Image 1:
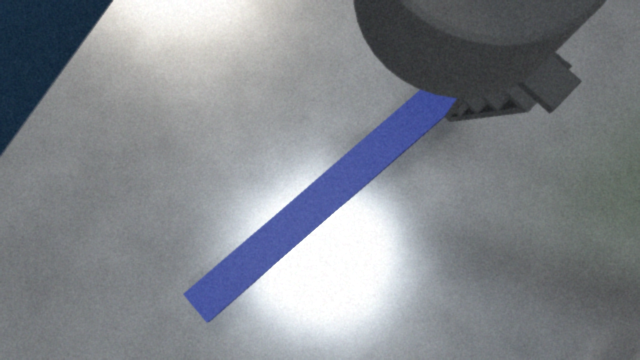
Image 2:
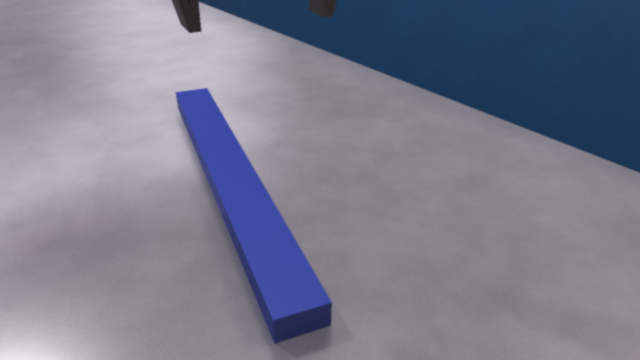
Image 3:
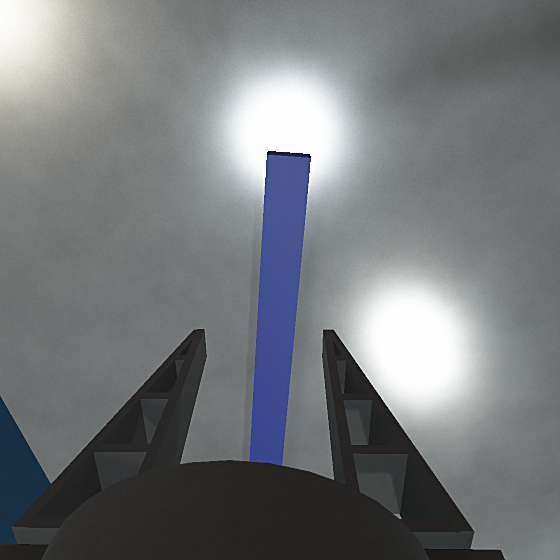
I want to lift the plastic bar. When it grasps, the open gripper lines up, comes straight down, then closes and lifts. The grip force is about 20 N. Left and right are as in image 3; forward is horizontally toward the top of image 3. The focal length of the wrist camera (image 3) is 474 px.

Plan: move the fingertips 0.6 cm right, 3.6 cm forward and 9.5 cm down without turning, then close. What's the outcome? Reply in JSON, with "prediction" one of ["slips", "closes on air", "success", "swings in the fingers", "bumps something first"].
{"prediction": "success"}

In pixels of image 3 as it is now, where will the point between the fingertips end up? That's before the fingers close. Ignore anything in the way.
(282, 191)

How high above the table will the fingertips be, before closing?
0.7 cm

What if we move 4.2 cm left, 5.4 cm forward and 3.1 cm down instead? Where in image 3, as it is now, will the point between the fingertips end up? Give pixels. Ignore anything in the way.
(159, 184)

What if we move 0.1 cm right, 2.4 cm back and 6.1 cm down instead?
(272, 321)

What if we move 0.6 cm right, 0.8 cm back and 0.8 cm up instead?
(279, 372)

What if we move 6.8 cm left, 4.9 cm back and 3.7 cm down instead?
(133, 387)
